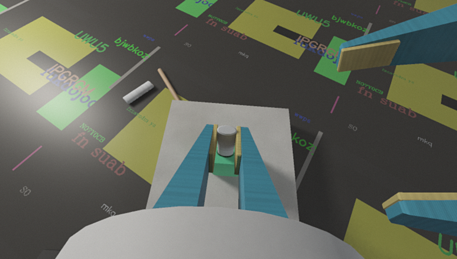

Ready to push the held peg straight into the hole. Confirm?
Yes. It's lined up and straight, so push it straight in.
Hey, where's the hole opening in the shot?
(225,152)
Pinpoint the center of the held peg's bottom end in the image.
(225,152)
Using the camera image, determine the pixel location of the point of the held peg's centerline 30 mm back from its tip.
(226,133)
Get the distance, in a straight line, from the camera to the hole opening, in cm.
14.1 cm
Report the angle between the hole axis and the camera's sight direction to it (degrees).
21°
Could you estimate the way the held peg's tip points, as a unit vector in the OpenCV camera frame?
[-0.04, 0.46, 0.88]
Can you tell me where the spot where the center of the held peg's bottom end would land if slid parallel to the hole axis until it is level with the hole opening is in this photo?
(225,152)
